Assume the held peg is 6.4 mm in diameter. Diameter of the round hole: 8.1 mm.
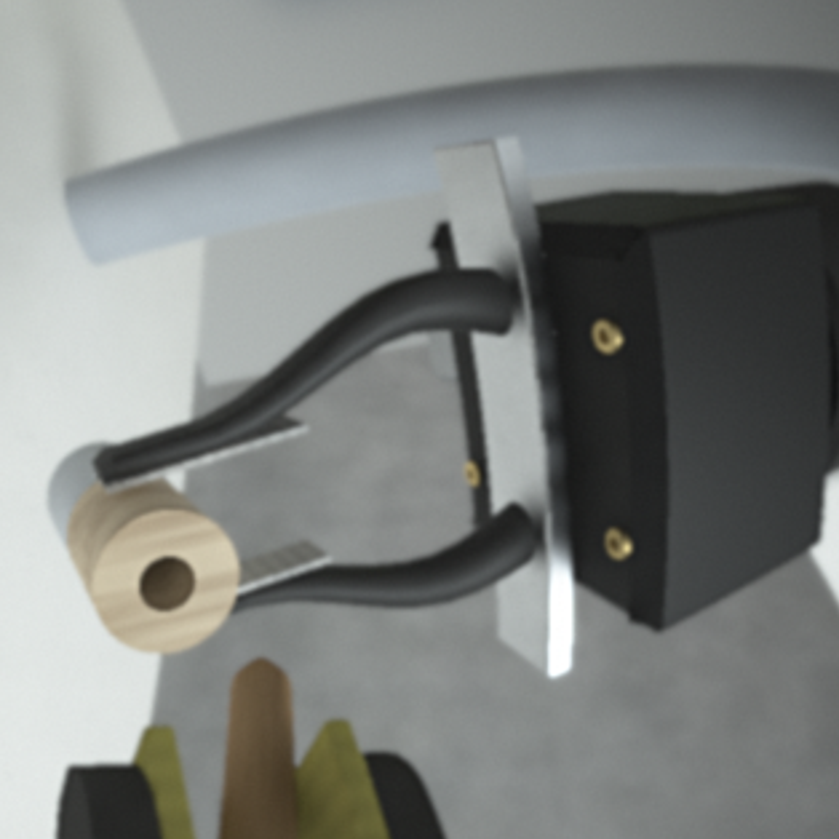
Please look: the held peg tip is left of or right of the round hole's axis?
right

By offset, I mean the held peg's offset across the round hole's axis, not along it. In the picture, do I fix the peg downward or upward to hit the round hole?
Fix it downward in the picture.

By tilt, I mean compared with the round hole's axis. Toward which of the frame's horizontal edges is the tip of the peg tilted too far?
Toward the top edge

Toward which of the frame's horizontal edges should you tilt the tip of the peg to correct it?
Toward the bottom edge

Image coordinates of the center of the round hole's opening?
(167, 584)

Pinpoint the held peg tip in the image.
(261, 671)

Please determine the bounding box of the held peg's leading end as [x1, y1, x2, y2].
[245, 657, 276, 686]

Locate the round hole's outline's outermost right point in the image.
(195, 584)

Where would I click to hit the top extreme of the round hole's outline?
(170, 555)

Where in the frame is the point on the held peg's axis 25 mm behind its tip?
(258, 818)

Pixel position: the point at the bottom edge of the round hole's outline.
(164, 611)

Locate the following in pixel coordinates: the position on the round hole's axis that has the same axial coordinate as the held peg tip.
(237, 683)

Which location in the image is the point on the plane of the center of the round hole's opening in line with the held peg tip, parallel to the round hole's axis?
(185, 575)
